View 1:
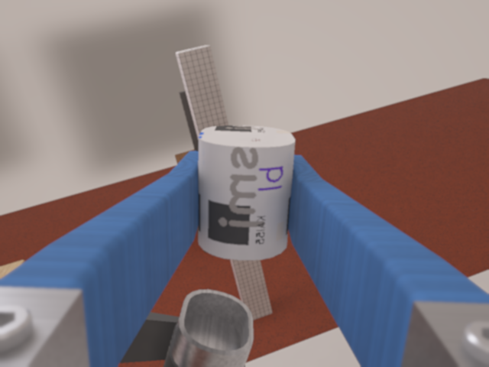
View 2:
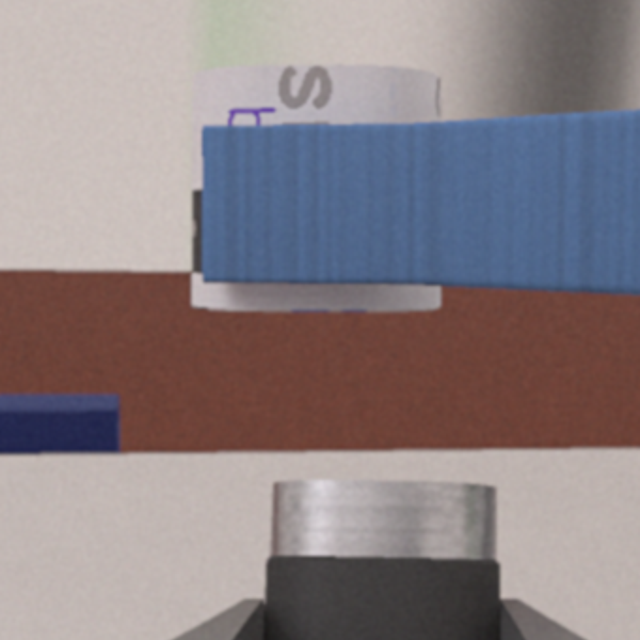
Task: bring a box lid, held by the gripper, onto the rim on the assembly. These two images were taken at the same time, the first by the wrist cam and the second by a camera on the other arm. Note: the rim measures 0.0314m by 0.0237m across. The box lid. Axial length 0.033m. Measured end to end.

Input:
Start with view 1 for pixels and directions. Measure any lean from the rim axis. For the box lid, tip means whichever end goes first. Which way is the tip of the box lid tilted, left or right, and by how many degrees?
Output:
Right, 14 degrees

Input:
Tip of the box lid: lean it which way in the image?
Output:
Left

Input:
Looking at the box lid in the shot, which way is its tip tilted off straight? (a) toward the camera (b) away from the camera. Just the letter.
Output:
b

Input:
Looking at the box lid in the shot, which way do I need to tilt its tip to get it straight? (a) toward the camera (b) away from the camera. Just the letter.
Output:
a

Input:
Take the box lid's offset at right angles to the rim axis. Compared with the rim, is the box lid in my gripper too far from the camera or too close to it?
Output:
It's too far from the camera.

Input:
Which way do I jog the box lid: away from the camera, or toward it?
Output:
toward

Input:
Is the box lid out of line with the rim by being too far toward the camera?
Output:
No
